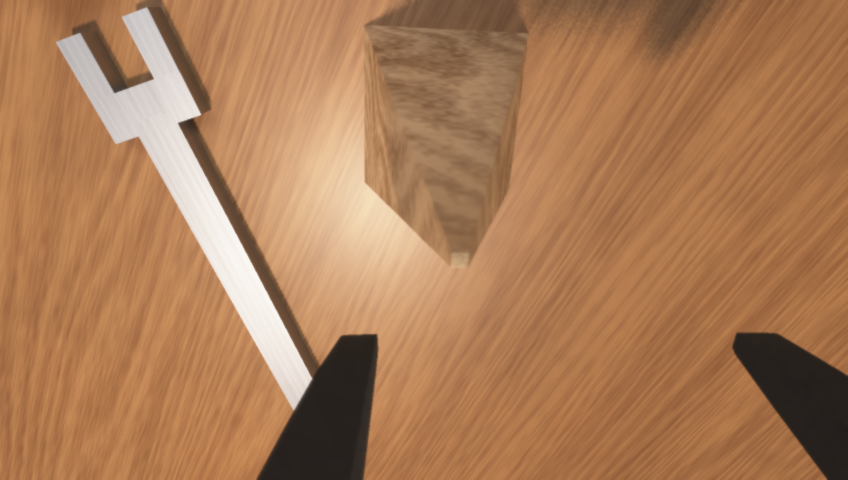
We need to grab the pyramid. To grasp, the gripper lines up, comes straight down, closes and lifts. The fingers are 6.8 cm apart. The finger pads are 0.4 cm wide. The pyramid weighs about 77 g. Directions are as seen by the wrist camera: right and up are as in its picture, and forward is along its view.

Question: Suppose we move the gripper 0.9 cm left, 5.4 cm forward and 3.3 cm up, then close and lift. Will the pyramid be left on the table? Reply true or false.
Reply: false

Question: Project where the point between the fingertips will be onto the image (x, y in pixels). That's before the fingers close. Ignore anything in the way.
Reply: [478, 193]

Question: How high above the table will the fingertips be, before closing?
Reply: 4.4 cm

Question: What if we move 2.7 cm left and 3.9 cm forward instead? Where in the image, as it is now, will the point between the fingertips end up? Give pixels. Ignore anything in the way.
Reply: [418, 311]

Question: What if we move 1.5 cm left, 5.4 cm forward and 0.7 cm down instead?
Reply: [457, 327]
